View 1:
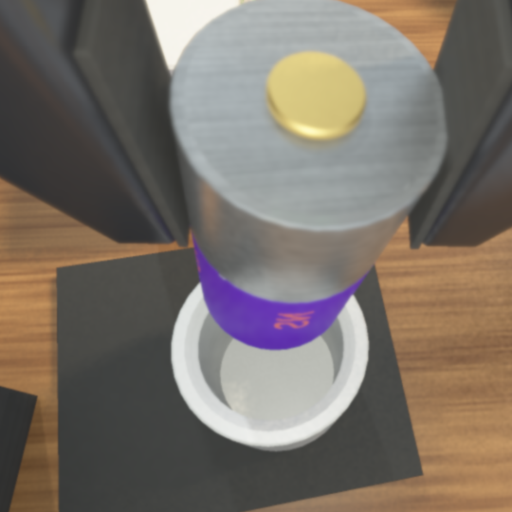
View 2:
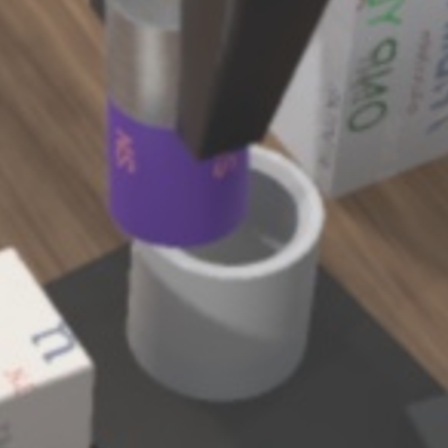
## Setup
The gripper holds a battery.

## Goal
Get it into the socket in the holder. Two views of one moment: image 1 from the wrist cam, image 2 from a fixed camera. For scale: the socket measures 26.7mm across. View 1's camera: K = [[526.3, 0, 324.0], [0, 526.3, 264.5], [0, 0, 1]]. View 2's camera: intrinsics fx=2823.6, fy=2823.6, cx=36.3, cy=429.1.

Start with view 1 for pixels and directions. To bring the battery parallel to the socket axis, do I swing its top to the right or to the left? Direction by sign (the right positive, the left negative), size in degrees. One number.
-6
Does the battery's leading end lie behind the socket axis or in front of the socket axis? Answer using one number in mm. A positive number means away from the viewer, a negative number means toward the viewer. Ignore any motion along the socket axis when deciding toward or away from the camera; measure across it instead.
+10.2
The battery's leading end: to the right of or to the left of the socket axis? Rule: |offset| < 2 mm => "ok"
right
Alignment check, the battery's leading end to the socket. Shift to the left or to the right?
left
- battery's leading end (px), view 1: (275, 279)
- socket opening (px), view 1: (270, 342)
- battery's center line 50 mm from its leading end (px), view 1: (315, 99)
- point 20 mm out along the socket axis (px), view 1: (264, 312)
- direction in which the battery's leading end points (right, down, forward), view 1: [-0.16, 0.35, 0.92]
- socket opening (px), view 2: (229, 207)
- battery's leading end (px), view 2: (178, 204)
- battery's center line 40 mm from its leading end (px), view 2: (179, 30)
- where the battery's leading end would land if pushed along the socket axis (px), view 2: (177, 220)
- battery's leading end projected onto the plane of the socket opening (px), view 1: (276, 286)
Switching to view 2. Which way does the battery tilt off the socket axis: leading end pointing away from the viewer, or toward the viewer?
toward
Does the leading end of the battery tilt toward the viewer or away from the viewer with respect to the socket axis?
toward
